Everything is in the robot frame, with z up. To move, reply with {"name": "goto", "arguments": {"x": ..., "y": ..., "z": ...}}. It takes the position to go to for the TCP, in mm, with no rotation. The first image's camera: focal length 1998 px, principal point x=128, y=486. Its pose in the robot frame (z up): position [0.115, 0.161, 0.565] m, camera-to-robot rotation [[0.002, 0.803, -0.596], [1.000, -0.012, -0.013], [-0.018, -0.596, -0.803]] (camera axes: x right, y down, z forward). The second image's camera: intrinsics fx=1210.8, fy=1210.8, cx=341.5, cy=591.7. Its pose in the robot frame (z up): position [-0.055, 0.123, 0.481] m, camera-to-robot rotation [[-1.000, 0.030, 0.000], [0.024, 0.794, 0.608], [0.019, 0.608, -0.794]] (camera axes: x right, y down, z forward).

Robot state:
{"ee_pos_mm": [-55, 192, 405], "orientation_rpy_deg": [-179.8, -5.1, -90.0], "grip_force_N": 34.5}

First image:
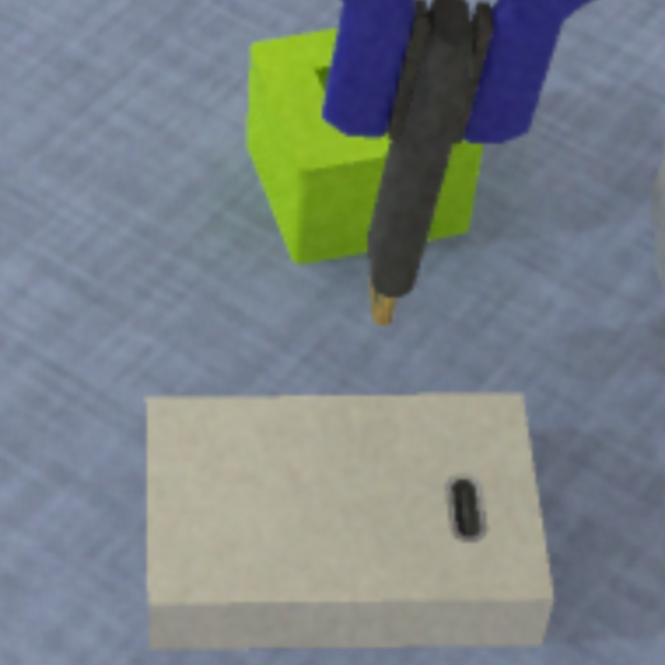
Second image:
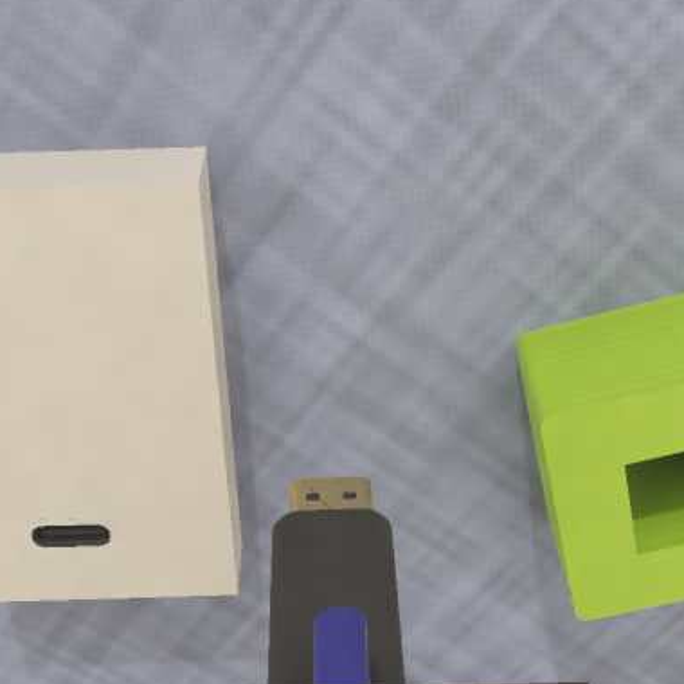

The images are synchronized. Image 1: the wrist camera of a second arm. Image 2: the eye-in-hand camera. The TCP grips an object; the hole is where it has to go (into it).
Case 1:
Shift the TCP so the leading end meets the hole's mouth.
{"name": "goto", "arguments": {"x": -26, "y": 201, "z": 400}}
